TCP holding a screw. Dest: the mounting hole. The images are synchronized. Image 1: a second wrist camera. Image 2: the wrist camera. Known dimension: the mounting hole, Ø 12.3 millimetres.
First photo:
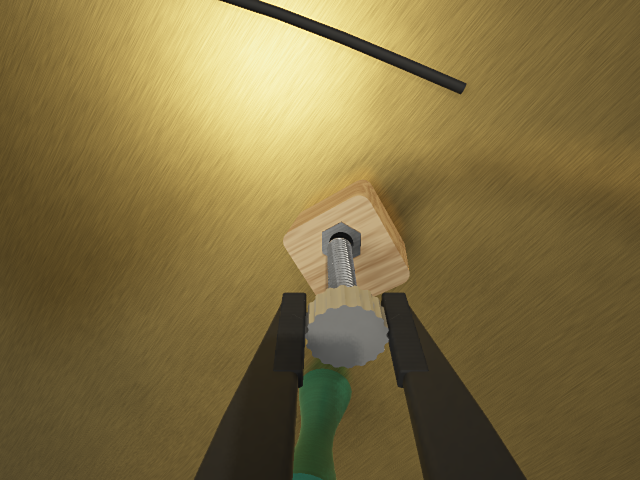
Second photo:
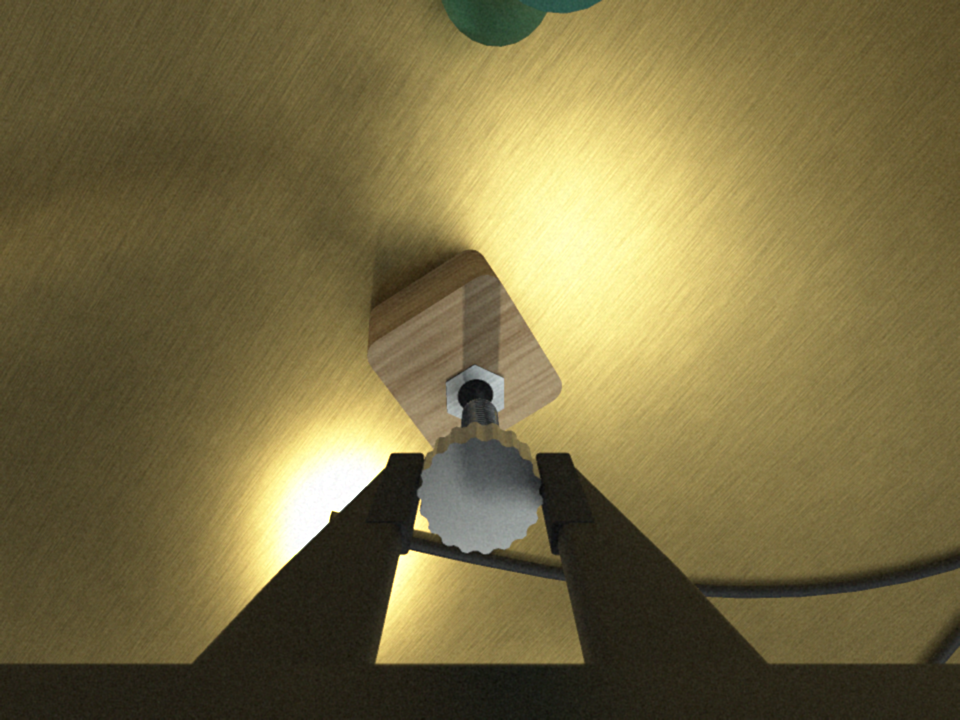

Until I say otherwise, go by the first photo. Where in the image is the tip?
(339, 248)

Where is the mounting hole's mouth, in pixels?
(341, 243)

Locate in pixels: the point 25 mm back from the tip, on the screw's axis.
(341, 278)

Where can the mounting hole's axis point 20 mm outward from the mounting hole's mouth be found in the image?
(337, 258)

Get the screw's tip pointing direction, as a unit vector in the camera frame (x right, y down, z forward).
[0.00, -0.49, 0.87]

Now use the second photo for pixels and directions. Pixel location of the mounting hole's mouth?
(475, 395)

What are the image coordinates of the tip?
(480, 415)

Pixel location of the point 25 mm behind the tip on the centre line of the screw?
(480, 442)

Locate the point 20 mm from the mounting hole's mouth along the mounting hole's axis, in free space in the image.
(484, 423)

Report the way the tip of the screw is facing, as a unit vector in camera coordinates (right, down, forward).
[0.00, -0.22, 0.97]

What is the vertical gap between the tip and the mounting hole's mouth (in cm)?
1.1

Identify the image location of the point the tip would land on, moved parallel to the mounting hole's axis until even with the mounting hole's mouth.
(475, 400)

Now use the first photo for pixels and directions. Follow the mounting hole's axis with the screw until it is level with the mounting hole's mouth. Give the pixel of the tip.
(341, 240)

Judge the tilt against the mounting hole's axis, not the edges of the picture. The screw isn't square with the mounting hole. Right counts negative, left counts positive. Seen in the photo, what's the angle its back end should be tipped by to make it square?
10°

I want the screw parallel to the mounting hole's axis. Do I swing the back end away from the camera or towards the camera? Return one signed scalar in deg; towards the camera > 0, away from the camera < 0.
7

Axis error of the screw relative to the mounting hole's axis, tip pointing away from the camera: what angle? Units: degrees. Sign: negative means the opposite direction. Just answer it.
-7

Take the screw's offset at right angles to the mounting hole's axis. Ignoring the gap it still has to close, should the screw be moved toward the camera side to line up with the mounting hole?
No

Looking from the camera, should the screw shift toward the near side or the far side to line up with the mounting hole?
Far side

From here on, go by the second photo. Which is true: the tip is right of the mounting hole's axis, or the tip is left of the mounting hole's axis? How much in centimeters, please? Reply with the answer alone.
0.1 cm left
